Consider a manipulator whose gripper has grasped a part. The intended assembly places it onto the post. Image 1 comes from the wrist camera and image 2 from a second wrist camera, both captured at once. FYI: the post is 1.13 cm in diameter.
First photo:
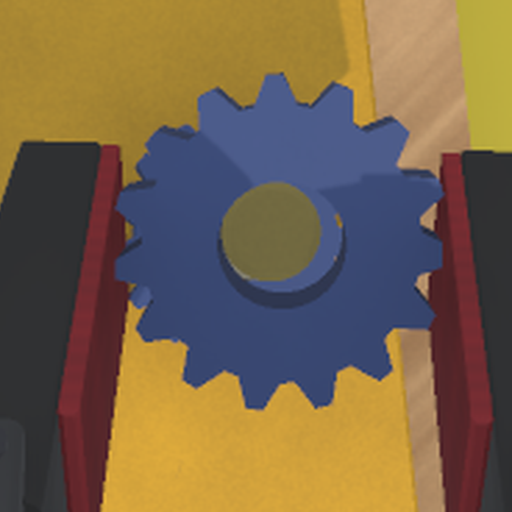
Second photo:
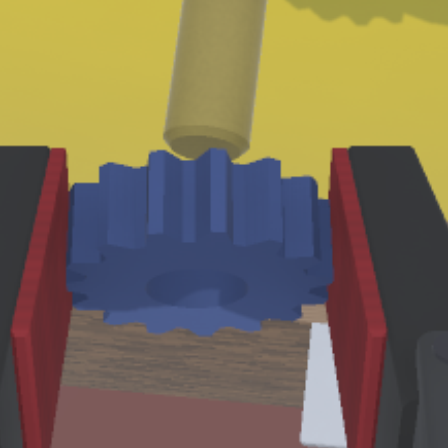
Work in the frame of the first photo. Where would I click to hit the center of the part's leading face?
[282, 232]

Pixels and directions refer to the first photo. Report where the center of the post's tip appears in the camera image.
[272, 231]

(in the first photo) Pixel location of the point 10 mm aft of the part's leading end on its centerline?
[281, 244]

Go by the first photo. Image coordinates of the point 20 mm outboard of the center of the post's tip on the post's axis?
[296, 227]

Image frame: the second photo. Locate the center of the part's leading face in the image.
[196, 212]

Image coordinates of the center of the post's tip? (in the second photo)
[205, 149]

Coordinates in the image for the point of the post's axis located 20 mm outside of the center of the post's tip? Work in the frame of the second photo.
[185, 298]

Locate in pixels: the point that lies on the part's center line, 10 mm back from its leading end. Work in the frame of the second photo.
[196, 285]

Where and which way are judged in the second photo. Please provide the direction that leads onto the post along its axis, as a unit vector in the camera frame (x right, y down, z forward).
[0.12, -0.95, 0.28]

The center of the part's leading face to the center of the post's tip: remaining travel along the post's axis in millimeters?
9 mm

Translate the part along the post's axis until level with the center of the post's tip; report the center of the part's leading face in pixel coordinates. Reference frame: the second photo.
[205, 148]

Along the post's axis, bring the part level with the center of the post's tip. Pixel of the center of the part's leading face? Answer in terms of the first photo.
[272, 234]

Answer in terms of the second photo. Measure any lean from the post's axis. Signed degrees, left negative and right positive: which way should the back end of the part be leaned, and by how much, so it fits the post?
-7°

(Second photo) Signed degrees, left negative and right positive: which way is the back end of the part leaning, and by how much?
+7°

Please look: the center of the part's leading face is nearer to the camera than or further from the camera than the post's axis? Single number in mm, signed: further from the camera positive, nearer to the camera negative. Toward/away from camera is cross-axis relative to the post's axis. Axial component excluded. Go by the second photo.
0

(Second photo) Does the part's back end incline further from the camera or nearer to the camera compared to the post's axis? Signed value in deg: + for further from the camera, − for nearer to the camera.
-8

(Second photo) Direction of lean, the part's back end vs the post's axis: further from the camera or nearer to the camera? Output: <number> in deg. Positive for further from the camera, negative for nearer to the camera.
-8

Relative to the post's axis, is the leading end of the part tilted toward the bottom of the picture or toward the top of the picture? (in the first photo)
up

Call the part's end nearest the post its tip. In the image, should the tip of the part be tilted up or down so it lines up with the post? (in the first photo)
down
